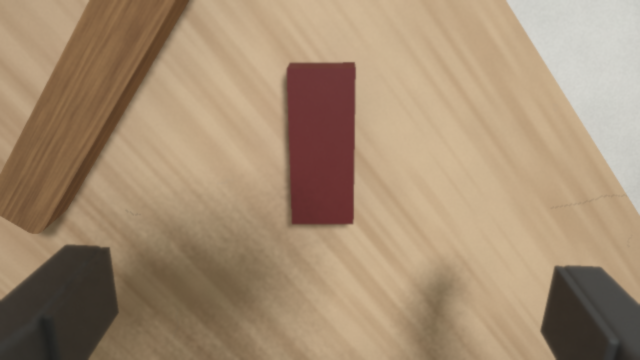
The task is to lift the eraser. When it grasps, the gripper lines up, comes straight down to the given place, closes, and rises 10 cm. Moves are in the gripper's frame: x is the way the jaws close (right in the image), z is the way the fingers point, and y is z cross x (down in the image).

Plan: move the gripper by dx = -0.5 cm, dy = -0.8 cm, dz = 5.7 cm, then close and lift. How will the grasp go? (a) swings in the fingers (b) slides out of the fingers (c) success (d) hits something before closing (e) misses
e

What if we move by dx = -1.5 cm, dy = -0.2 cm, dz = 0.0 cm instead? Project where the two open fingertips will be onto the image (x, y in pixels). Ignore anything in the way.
(42, 270) and (472, 289)

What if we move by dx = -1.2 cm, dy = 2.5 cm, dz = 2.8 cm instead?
(124, 299) and (447, 313)

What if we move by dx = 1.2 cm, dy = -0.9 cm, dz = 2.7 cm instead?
(204, 193) and (563, 207)

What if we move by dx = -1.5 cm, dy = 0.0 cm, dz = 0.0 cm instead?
(46, 277) and (474, 295)

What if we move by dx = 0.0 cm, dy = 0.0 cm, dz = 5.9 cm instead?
(190, 177) and (476, 188)
